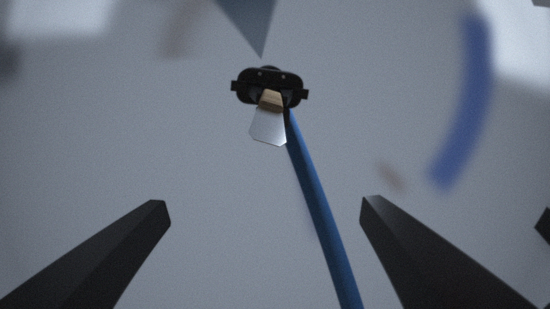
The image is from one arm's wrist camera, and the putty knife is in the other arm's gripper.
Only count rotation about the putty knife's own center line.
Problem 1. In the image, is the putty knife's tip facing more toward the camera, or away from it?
Toward
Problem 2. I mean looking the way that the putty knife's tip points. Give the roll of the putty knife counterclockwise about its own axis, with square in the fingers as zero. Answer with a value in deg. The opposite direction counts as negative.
10
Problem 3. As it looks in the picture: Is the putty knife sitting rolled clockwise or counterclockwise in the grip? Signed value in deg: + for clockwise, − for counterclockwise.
10
